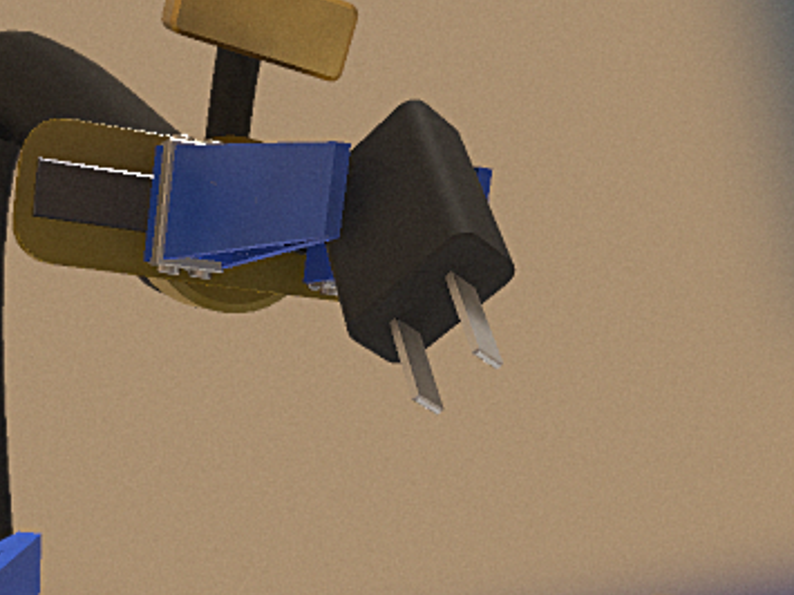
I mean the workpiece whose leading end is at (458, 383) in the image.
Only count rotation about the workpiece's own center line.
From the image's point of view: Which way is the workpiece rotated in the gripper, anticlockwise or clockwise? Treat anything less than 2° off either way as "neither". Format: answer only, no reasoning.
Clockwise
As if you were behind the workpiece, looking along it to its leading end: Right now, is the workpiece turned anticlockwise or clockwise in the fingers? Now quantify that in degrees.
28° anticlockwise
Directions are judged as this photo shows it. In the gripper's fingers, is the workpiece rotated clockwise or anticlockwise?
Clockwise
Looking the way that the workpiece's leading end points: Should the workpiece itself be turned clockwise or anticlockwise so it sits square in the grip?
Clockwise
